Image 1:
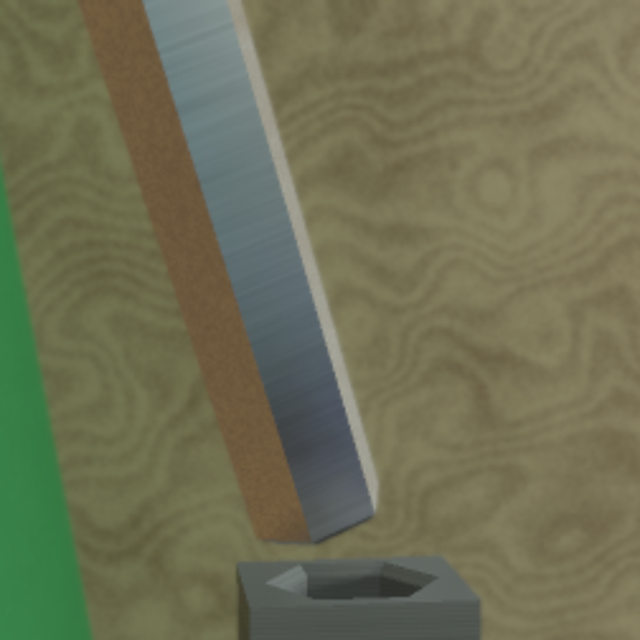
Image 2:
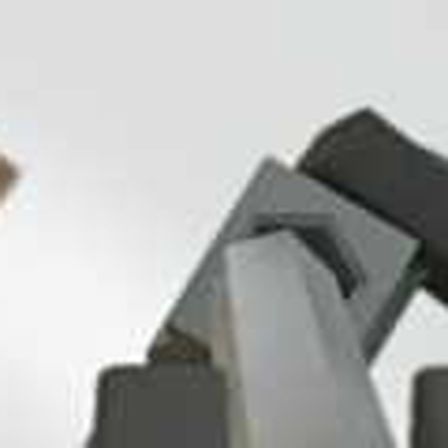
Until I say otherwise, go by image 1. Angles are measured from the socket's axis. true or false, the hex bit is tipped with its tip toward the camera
false
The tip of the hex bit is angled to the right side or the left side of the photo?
It is angled to the right side.
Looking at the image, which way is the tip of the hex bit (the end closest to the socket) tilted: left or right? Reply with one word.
right
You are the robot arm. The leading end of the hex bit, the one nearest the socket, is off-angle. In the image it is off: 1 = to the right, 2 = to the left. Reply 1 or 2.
1
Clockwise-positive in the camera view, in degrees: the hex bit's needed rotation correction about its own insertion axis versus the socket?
17°
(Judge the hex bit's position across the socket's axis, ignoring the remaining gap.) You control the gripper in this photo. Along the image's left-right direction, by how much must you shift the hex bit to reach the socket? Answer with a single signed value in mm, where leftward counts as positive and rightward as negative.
-2.1 mm
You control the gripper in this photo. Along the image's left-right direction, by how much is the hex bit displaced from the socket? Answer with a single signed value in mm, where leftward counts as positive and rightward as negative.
+2.1 mm
